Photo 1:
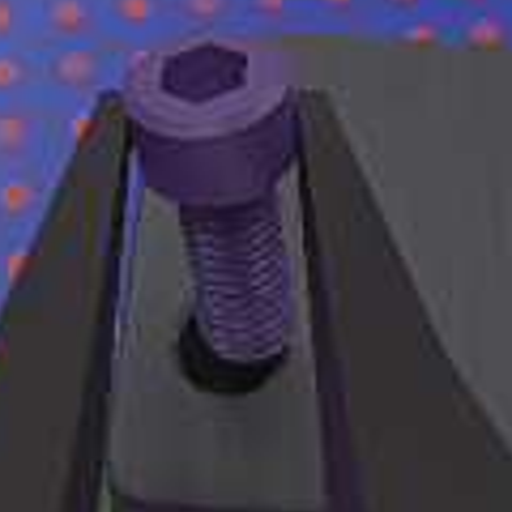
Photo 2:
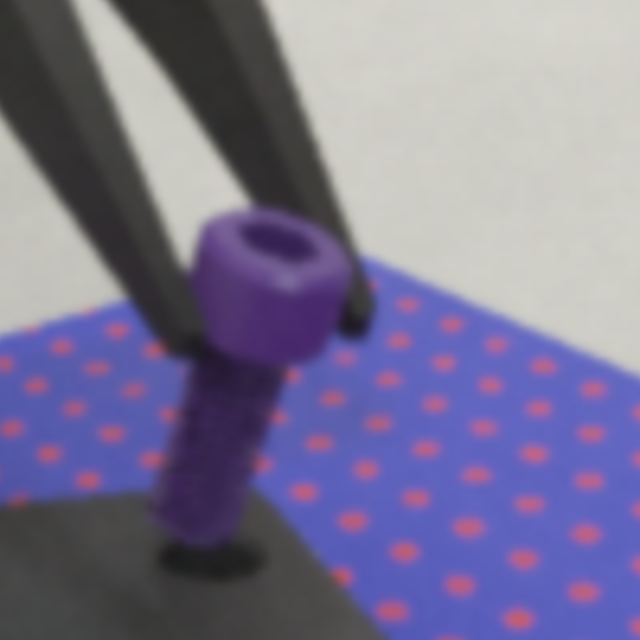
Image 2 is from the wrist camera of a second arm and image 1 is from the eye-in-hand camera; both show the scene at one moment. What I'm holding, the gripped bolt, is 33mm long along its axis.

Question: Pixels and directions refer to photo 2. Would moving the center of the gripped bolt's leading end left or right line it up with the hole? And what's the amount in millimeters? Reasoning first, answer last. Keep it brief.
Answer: Tip at [190, 519], hole at [209, 553]
Gap along the axis ≈ 3.9 mm
Pushed straight in, it lands at [188, 553]
Its miss has a component of 20.2 px left
Scale that way ≈ 9.66 px/mm
Offset = 20.2 / 9.66 = 2.1 mm
Answer: Right, 2.1 mm
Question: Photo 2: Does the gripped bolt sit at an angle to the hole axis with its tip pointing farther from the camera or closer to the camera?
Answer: Farther
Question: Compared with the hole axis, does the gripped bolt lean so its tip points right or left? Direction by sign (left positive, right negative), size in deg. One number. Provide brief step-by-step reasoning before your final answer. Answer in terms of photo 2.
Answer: Tip at [190, 519]
30 mm back along its center line: [270, 267]
If it were straight, that would be at [207, 243]
The difference has a component of 64.3 px right
At about 10.24 px/mm, that's 64.3 / 10.24 = 6.3 mm
Its back end leans asin(6.3 / 30) = 12° that way, so its tip points left
Answer: 12
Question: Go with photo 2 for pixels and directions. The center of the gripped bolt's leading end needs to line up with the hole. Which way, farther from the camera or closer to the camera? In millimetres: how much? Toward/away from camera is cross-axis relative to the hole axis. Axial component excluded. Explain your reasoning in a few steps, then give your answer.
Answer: Photo 2: tip at [190, 519], hole at [209, 553]
Photo 1: tip at [249, 325], hole at [229, 341]
Let g be the gap along the axis, d the offset away from photo 2's camera, and s the offset to the right in photo 2
s ≈ -2.1 mm
In photo 2 it looks 3.3 mm out along the axis: 0.89 g + 0.45 d = 3.3
In photo 1 it looks 1.6 mm out along the axis: 0.51 g - 0.79 d + 0.35 s = 1.6
Solving: g = 3.9 mm, d = -0.4 mm
Answer: Farther, 0.4 mm
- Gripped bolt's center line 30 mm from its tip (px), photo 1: [208, 97]
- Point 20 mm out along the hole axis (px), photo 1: [230, 229]
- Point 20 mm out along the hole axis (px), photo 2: [220, 374]
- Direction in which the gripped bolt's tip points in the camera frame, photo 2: [-0.25, 0.87, 0.43]
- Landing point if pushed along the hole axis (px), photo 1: [249, 346]
